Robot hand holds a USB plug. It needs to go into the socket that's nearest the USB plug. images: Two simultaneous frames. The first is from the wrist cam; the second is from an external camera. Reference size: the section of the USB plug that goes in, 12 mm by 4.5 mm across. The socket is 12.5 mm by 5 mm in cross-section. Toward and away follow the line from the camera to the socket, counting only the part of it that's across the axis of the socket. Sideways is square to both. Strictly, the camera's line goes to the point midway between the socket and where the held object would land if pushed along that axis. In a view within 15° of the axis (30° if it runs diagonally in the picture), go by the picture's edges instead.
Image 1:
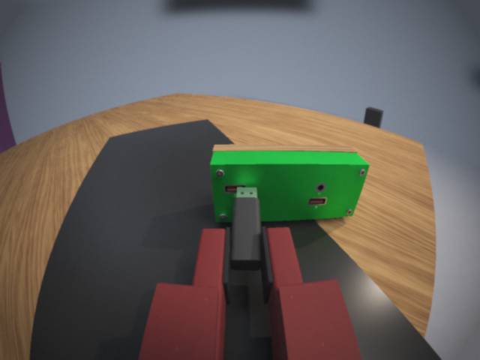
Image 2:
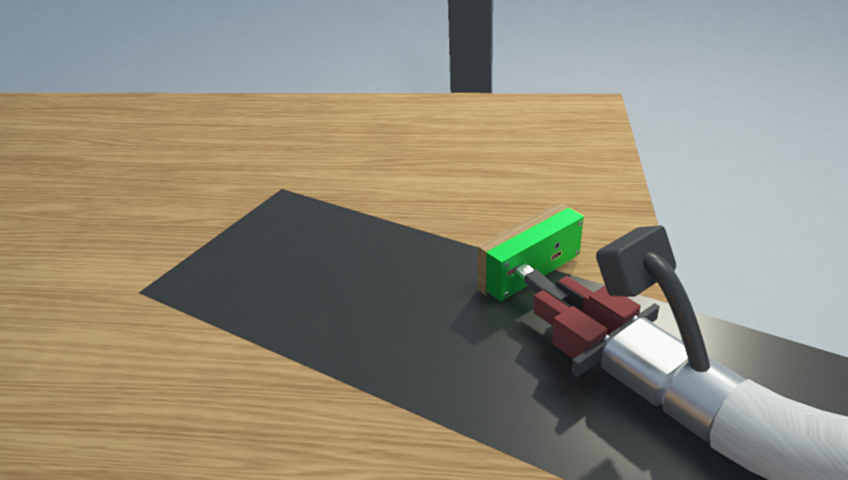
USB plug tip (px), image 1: x=246, y=189
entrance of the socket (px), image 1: x=235, y=189
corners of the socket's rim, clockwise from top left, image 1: x=224, y=185, x=245, y=185, x=245, y=192, x=225, y=192
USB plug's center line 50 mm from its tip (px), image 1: x=245, y=261
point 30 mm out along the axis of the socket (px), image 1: x=234, y=221
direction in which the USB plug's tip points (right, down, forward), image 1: [0.03, -0.61, 0.79]
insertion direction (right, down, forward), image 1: [-0.01, -0.51, 0.86]
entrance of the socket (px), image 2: x=513, y=270
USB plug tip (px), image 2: x=520, y=267
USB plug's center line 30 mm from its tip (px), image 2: x=543, y=287
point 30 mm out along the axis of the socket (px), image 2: x=537, y=286
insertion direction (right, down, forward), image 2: [-0.62, -0.43, 0.66]
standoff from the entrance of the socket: 2.0 mm
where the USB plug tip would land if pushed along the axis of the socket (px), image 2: x=519, y=266
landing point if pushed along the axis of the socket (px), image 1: x=246, y=188
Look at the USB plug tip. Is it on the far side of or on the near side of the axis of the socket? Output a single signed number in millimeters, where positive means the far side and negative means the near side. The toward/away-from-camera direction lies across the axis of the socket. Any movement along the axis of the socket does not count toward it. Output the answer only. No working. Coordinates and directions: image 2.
4.4
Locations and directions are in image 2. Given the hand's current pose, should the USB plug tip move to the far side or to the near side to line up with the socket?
near side
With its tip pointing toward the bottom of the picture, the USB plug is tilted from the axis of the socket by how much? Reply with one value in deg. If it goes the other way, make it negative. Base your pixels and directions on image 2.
-6
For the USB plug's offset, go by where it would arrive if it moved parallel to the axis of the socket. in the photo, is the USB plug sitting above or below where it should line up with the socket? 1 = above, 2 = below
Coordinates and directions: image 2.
1
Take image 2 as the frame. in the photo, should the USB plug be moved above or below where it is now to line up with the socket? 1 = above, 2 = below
2
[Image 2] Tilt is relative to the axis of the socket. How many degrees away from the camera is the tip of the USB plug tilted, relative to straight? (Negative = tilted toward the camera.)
-3°
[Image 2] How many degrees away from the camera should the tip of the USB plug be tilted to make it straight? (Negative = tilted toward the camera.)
3°
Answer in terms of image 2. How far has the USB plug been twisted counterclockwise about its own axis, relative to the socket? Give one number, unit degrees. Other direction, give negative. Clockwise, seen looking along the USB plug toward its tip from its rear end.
0
